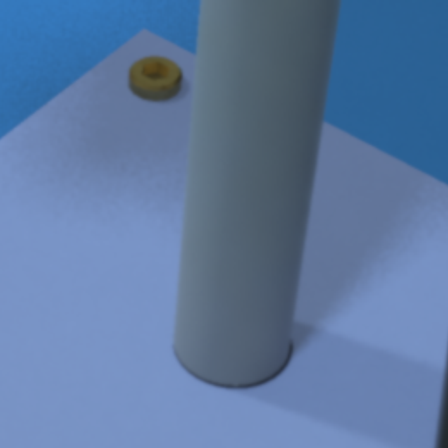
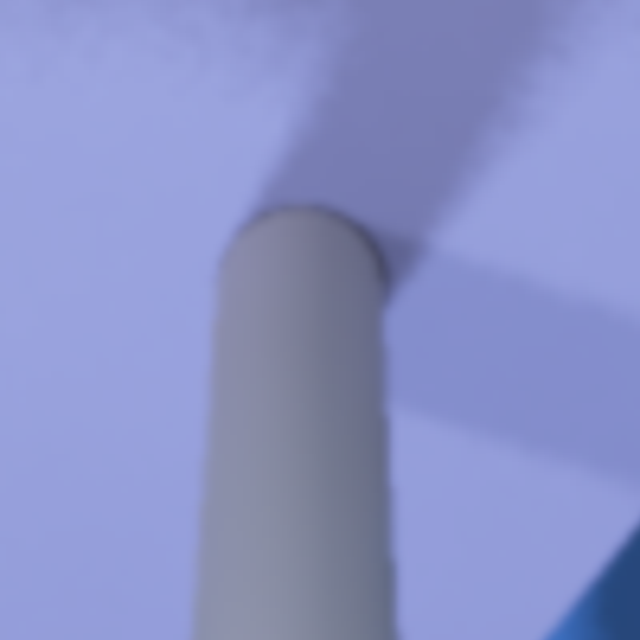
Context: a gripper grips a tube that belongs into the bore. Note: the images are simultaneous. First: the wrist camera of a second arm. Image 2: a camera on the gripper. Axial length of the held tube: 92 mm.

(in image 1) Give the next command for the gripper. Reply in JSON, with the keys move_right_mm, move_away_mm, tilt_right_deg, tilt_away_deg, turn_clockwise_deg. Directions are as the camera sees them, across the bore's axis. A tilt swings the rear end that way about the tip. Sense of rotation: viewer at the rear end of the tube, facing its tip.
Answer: {"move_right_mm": 0.1, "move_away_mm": 0.0, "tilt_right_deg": 0, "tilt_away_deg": 0, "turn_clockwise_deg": 0}
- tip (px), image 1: [231, 342]
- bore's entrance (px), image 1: [232, 344]
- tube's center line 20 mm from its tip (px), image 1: [254, 141]
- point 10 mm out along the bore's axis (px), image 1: [243, 249]
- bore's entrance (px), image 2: [301, 289]
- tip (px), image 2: [299, 291]
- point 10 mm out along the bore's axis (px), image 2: [300, 364]
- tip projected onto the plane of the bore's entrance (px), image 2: [299, 290]
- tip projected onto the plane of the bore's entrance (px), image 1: [231, 344]
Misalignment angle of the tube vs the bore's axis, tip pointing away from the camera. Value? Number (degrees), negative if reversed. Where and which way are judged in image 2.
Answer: 0
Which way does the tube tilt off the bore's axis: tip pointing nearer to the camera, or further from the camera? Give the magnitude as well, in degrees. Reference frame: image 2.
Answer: 0°
